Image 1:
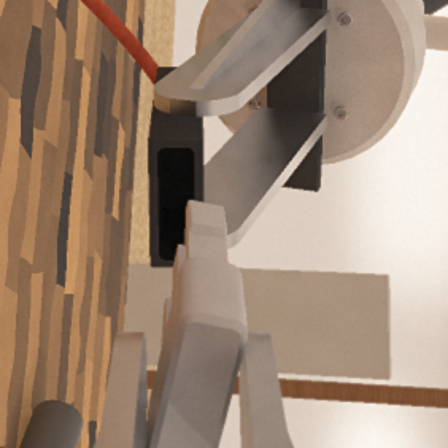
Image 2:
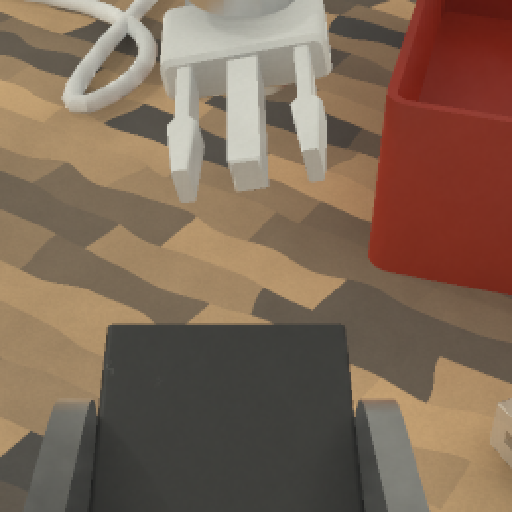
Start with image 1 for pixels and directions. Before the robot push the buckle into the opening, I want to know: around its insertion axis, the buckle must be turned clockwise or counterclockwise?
Counterclockwise

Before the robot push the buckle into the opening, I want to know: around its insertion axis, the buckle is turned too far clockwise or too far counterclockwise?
Too far clockwise

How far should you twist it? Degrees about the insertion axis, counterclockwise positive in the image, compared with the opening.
+12

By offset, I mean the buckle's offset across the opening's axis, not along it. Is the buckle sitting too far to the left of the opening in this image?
No

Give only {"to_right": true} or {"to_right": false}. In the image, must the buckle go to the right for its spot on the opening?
{"to_right": false}

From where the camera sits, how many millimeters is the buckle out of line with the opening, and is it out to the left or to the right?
3.7 mm, to the right

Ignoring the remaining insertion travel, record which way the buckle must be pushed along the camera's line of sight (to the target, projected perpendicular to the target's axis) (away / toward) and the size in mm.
Away, 3.6 mm

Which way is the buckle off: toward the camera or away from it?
Toward the camera, 3.6 mm.

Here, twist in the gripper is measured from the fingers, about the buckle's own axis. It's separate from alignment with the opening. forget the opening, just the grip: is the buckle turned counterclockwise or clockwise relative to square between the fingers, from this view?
clockwise
